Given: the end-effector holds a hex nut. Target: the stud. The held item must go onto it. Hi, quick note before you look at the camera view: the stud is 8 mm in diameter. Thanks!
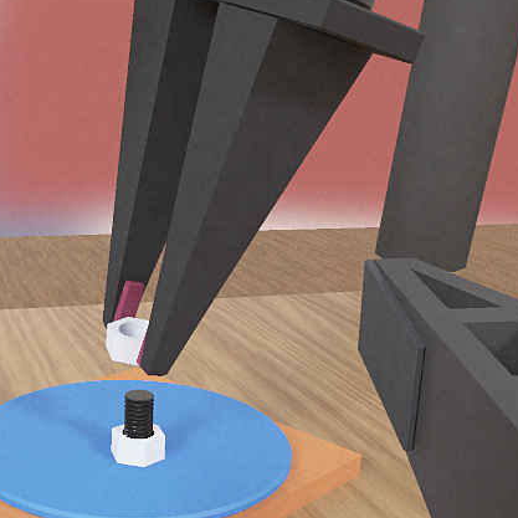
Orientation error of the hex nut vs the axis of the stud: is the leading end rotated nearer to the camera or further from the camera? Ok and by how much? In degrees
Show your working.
If it were straight, the hex nut would be seen about 71° from end-on
It's seen about 61° from end-on
Its top leans 71 - 61 = 10° nearer to the camera, so its leading end points further from the camera
Answer: further, 10 degrees
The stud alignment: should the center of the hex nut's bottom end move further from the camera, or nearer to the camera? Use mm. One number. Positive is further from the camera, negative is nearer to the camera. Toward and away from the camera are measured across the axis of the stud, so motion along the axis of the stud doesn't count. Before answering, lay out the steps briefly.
Leading end at [132, 352], stud at [139, 394]
Gap along the axis ≈ 10.7 mm
Pushed straight on, it lands at [131, 391]
Its miss has a component of 3.1 px further from the camera
Scale that way ≈ 1.42 px/mm
Offset = 3.1 / 1.42 = 2.2 mm
Answer: -2.2
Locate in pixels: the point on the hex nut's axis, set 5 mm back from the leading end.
[134, 335]
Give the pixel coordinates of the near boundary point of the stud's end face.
[139, 400]
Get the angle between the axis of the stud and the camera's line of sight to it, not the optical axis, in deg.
68 degrees
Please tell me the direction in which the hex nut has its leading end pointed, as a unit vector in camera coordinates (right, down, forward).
[-0.09, 0.88, 0.46]
